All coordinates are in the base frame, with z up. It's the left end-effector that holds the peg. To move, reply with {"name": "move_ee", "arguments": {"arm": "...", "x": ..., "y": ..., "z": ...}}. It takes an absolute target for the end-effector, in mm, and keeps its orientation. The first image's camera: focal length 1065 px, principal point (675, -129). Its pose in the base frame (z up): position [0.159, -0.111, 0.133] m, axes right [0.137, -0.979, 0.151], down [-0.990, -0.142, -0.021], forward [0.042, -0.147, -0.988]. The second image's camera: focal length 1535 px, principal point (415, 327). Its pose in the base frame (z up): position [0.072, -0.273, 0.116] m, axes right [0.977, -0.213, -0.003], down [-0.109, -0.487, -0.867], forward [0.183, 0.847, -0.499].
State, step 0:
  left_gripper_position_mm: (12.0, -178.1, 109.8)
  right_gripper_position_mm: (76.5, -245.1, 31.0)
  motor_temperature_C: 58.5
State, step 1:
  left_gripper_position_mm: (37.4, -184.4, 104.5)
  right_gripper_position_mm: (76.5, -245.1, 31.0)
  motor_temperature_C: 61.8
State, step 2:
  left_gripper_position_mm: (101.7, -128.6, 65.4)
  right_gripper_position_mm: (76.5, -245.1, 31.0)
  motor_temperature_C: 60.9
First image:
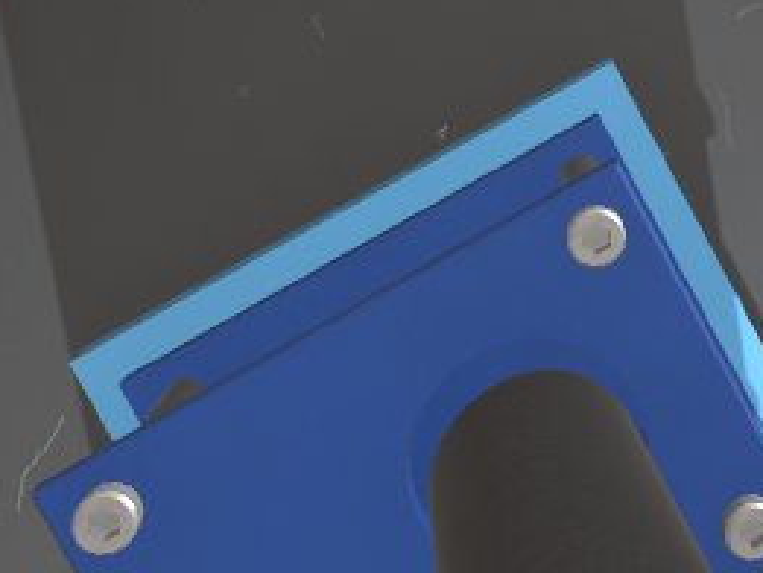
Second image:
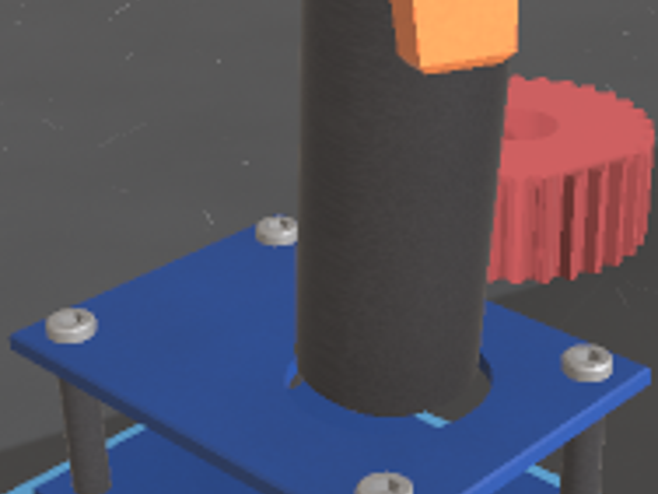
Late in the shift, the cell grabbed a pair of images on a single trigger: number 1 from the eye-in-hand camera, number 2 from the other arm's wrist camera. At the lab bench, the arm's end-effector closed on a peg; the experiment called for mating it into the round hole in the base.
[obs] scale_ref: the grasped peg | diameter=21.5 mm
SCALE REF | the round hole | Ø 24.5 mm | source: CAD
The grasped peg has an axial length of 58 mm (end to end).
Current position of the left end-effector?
(101.7, -128.6, 65.4)
